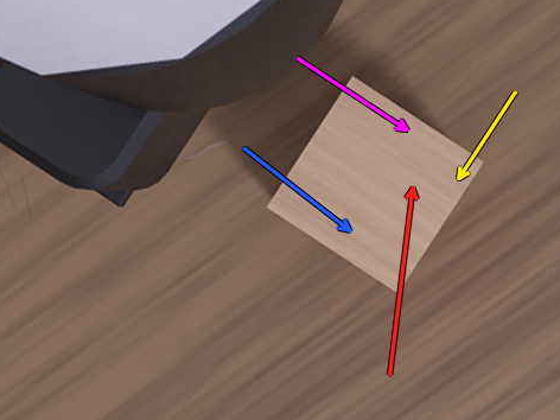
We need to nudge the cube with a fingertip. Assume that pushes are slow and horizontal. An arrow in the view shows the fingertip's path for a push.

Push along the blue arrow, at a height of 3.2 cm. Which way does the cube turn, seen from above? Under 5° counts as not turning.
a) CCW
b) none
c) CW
a
